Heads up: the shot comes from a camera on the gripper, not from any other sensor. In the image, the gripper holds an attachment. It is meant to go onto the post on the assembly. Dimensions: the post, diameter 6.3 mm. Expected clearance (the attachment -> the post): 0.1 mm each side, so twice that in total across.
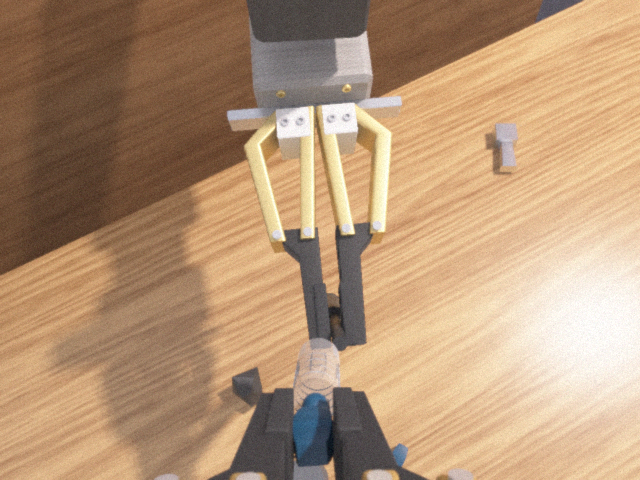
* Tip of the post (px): (340, 344)
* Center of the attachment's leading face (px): (318, 357)
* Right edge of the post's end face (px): (347, 344)
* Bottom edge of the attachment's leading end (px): (318, 377)
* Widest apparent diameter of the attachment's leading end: 41 px
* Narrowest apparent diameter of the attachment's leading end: 39 px
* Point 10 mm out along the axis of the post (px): (341, 350)
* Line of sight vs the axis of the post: 14°
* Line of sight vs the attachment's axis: 22°
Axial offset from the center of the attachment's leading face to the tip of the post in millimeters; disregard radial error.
Unclear from nearly end-on: about 0 to 21 mm. A look from the side would settle it.
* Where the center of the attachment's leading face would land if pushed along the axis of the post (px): (318, 352)
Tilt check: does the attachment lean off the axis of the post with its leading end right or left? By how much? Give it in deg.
Right, 2°
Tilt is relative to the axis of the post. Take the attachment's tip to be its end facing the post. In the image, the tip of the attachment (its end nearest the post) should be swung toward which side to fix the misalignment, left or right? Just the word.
left
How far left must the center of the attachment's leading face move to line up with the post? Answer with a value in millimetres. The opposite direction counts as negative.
-9.2
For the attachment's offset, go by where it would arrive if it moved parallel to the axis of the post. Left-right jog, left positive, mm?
-9.2 mm
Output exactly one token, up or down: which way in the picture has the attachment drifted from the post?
down
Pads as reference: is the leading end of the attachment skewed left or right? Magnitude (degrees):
Right, 2°
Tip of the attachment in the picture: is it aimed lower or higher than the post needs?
higher
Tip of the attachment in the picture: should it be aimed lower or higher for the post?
lower
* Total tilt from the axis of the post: 7°
